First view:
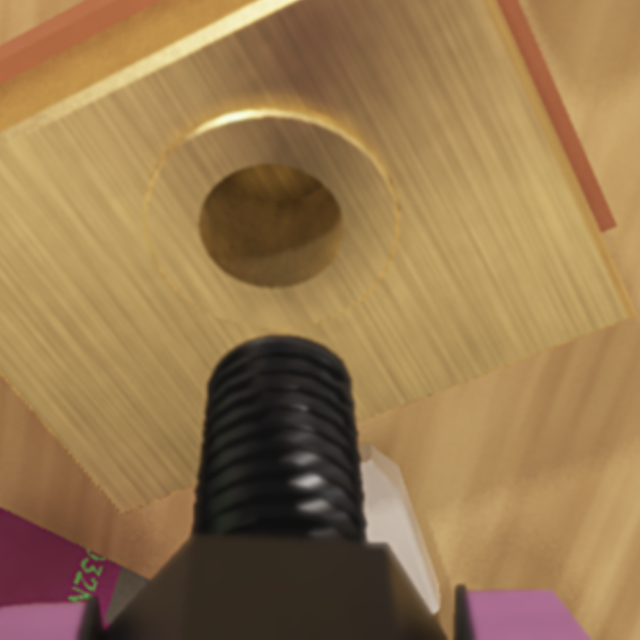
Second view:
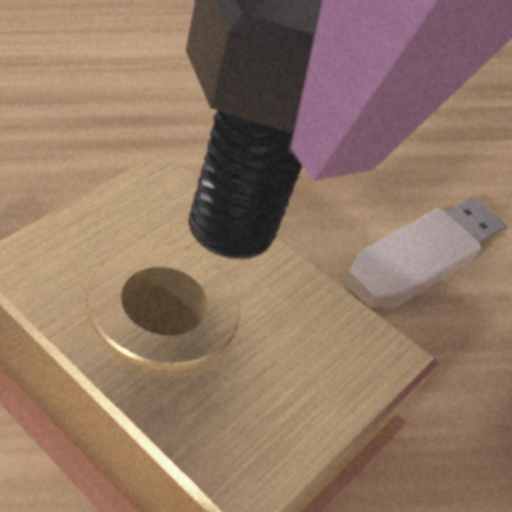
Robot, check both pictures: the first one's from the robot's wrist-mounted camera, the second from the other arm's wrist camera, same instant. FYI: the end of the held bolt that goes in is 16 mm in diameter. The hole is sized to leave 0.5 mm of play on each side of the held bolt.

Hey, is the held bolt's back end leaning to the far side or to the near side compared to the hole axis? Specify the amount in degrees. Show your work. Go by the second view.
Leading end at (230, 230)
30 mm back along its center line: (279, 77)
If it were straight, that would be at (279, 82)
The difference has a component of 4.9 px to the far side
At about 3.95 px/mm, that's 4.9 / 3.95 = 1.2 mm
Its back end leans asin(1.2 / 30) = 2° that way, so its leading end points to the near side
Final answer: 2° to the far side
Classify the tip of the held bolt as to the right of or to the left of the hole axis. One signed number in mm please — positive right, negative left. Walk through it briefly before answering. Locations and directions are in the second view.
Leading end at (230, 230), hole at (164, 299)
Gap along the axis ≈ 15.5 mm
Pushed straight in, it lands at (212, 286)
Its miss has a component of 42.2 px right
Scale that way ≈ 5.16 px/mm
Offset = 42.2 / 5.16 = 8.2 mm
Final answer: 8.2
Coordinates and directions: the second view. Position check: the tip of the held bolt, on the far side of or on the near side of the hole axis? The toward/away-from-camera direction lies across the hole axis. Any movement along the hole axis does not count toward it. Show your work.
The second view: leading end at (230, 230), hole at (164, 299)
The first view: leading end at (280, 388), hole at (271, 228)
Let g be the gap along the axis, d the offset away from the second view's camera, and s the offset to the right in the second view
s ≈ 8.2 mm
In the second view it looks 14.8 mm out along the axis: 0.64 g + 0.76 d - 0.04 s = 14.8
In the first view it looks 2.7 mm across the axis (right is positive): 0.91 d - 0.42 s = 2.7
Solving: g = 15.6 mm, d = 6.8 mm
Final answer: Far side
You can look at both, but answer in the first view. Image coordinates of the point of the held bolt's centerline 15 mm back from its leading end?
(279, 498)
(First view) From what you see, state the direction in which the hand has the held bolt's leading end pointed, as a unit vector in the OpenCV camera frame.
[-0.03, -0.49, 0.87]
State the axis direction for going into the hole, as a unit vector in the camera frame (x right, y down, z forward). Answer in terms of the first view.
[0.01, -0.47, 0.88]
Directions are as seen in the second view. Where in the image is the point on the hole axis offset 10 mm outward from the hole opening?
(173, 265)
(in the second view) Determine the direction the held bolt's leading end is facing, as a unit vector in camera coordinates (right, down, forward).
[-0.11, 0.60, 0.79]
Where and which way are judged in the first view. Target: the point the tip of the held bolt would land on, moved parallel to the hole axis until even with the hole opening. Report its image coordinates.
(286, 302)
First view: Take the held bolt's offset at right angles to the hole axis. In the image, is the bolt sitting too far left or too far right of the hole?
Right
